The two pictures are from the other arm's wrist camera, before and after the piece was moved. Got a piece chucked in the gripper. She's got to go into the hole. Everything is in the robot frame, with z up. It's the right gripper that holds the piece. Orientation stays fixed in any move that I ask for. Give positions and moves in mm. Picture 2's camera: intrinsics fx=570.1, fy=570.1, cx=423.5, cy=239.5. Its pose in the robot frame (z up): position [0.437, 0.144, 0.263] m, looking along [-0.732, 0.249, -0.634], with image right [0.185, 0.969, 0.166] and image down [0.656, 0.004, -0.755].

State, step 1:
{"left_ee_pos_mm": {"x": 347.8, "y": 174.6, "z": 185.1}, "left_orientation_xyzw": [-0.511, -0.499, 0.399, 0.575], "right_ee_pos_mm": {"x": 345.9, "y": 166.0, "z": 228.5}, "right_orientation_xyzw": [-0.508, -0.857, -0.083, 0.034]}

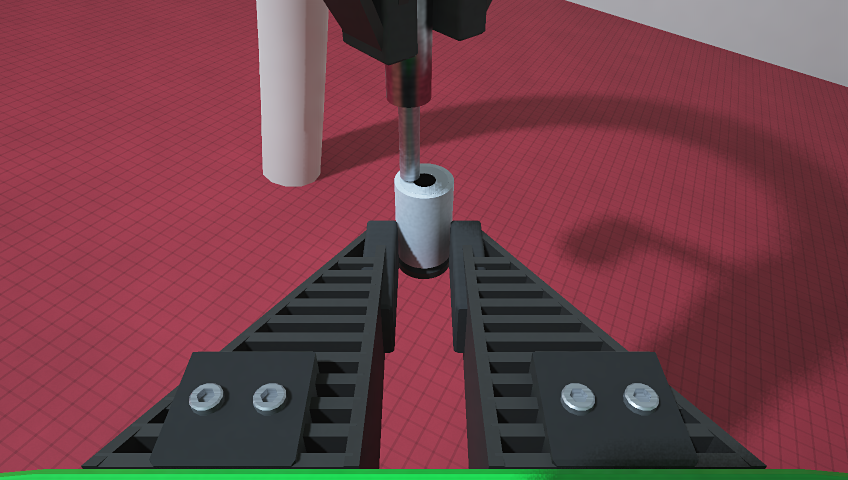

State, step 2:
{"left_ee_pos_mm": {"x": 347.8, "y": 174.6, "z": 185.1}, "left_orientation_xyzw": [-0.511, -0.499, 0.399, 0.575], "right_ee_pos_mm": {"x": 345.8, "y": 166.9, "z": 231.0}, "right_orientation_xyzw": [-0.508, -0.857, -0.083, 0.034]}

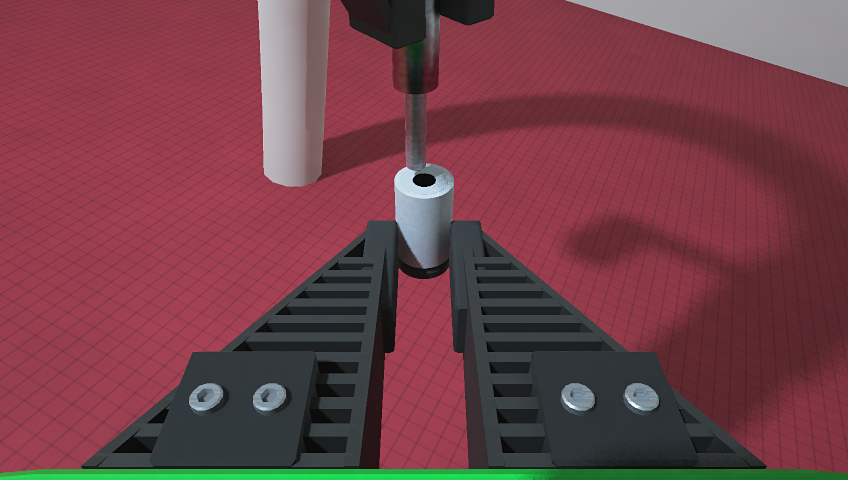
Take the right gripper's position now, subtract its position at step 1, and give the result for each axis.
{"x": -0.1, "y": 0.9, "z": 2.5}
